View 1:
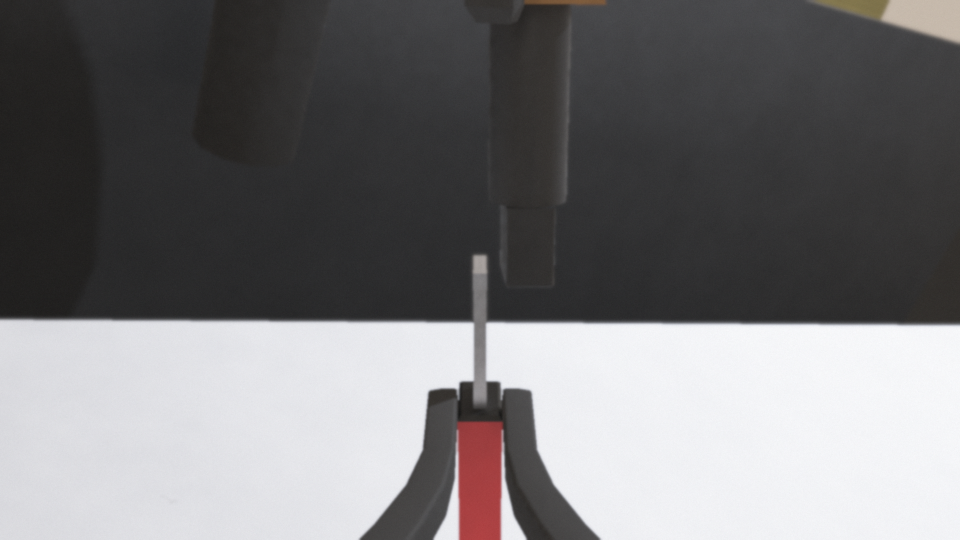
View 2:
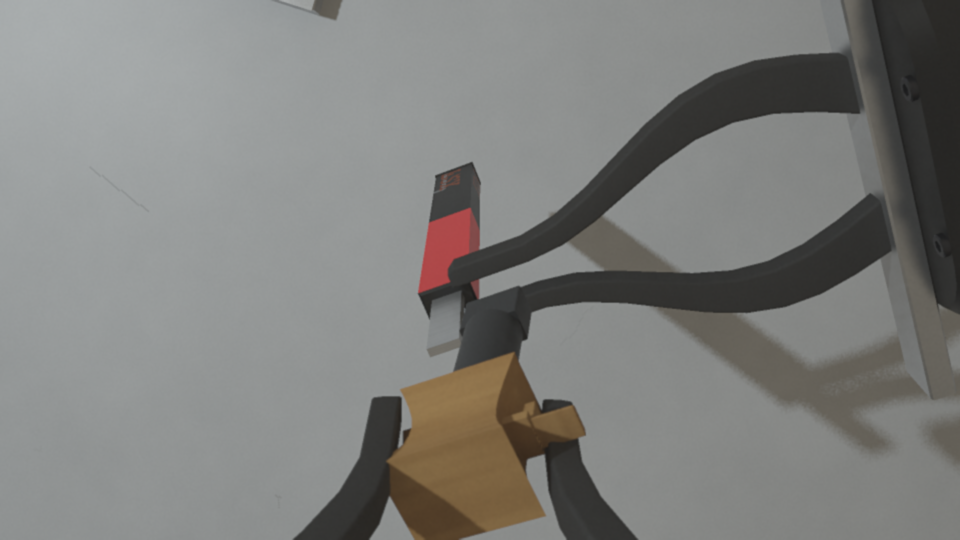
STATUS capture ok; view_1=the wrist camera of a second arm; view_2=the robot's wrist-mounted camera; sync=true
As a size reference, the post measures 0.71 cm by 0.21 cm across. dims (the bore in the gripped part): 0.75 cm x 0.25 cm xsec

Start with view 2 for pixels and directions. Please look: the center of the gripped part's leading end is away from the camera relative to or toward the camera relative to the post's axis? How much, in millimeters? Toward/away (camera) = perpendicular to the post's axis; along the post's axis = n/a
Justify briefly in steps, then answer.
View 2: leading end at (499, 307), post at (444, 347)
View 1: leading end at (525, 276), post at (479, 264)
Let g be the gap along the axis, d the offset away from view 2's camera, and s the offset to the right in view 2
s ≈ 10.8 mm
In view 2 it looks -8.7 mm out along the axis: 0.46 g + 0.88 d - 0.05 s = -8.7
In view 1 it looks -1.7 mm out along the axis: 0.92 g + 0.15 d - 0.35 s = -1.7
Solving: g = 4.1 mm, d = -11.4 mm
=> Toward, 11.4 mm
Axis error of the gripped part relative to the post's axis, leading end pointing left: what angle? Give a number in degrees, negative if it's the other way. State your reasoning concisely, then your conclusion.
Leading end at (499, 307)
50 mm back along its center line: (465, 462)
If it were straight, that would be at (504, 452)
The difference has a component of 38.7 px left
At about 6.77 px/mm, that's 38.7 / 6.77 = 5.7 mm
Its tail end leans asin(5.7 / 50) = 7° that way, so its leading end points right
=> -7
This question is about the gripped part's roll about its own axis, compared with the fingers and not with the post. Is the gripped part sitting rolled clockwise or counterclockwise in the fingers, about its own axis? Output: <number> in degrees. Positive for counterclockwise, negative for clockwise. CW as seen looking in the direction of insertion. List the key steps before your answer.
Across its leading end, its midline runs from (472, 316) to (526, 298)
Square in the fingers, that would run from (470, 305) to (528, 309)
So it's rolled about 25° counterclockwise
=> 25
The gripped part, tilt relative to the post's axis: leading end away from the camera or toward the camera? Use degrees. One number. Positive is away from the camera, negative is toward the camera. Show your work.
If it were straight, the gripped part would be seen about 25° from end-on
It's seen about 28° from end-on
Its tail end leans 28 - 25 = 3° away from the camera, so its leading end points toward the camera
=> -3
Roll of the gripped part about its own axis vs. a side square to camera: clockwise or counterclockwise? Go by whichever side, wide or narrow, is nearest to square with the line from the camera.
Counterclockwise
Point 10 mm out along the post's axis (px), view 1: (479, 203)
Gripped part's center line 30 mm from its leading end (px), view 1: (529, 55)
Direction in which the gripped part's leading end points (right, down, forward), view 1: [0.00, 0.96, 0.27]
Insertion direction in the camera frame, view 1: [0.00, 0.92, 0.39]
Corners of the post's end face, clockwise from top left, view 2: (426, 349), (458, 338), (462, 346), (430, 357)
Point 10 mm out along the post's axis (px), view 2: (442, 371)
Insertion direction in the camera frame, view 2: [0.00, -0.39, 0.92]
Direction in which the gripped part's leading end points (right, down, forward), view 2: [0.12, -0.42, 0.90]
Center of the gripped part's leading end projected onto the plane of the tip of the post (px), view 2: (499, 298)
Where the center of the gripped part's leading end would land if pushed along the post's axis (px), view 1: (525, 303)
